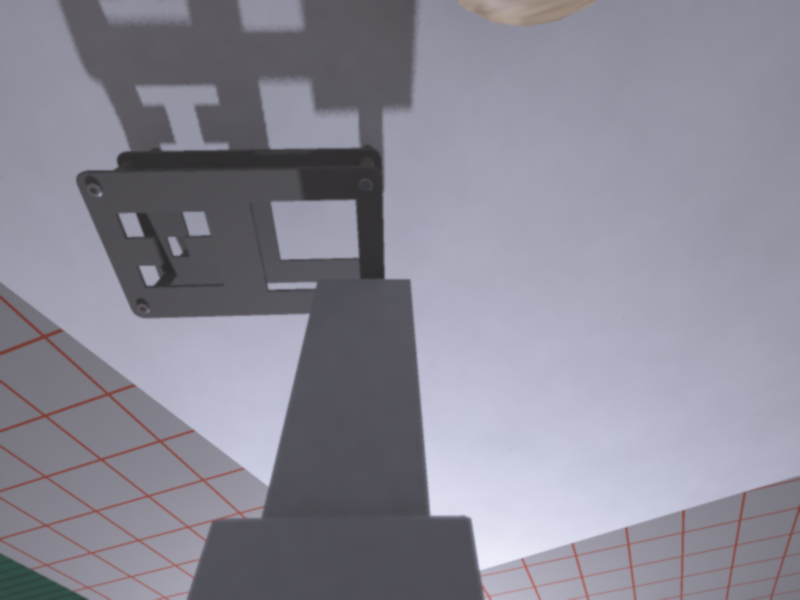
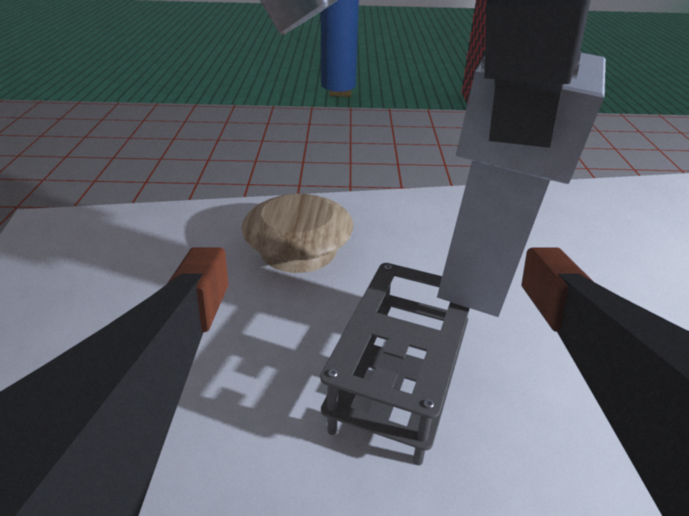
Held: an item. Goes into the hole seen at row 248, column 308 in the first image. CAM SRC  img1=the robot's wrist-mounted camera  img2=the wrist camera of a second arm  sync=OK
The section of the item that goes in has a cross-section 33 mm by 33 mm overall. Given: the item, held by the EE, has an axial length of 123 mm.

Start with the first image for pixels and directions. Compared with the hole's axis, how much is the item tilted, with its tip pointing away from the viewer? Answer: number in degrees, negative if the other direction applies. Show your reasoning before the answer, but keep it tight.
Tip at (365, 314)
50 mm back along its center line: (358, 426)
If it were straight, that would be at (362, 419)
The difference has a component of 8.3 px away from the viewer
At about 2.43 px/mm, that's 8.3 / 2.43 = 3.4 mm
Its tail end leans asin(3.4 / 50) = 4° that way, so its tip points toward the viewer
Answer: -4

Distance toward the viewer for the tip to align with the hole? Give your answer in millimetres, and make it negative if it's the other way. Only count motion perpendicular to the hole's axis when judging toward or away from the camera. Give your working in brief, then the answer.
The first image: tip at (365, 314), hole at (308, 248)
The second image: tip at (473, 288), hole at (416, 300)
Let g be the gap along the axis, d the offset away from the first image's camera, and s the offset to the right in the first image
s ≈ 23.7 mm
In the first image it looks 17.4 mm out along the axis: 0.46 g + 0.87 d - 0.15 s = 17.4
In the second image it looks 11.2 mm out along the axis: 0.75 g - 0.24 d + 0.62 s = 11.2
Solving: g = 2.6 mm, d = 22.7 mm
Answer: +22.7

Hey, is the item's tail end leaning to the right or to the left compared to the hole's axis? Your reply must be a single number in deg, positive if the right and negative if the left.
-1
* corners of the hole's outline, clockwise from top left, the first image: (249, 202), (355, 200), (360, 289), (267, 291)
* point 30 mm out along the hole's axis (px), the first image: (294, 295)
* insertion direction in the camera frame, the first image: [-0.04, -0.55, 0.84]
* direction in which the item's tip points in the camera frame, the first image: [-0.02, -0.60, 0.80]
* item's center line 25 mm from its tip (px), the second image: (484, 252)
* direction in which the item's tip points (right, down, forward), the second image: [-0.07, 0.77, 0.64]
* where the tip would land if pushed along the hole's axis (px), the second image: (472, 291)
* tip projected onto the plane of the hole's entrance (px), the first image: (365, 310)

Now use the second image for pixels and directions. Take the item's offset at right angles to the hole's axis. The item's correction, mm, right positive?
-28.7 mm

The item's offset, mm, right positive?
28.7 mm

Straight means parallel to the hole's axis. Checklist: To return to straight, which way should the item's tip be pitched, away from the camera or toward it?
The tip should be pitched 2° toward the camera.
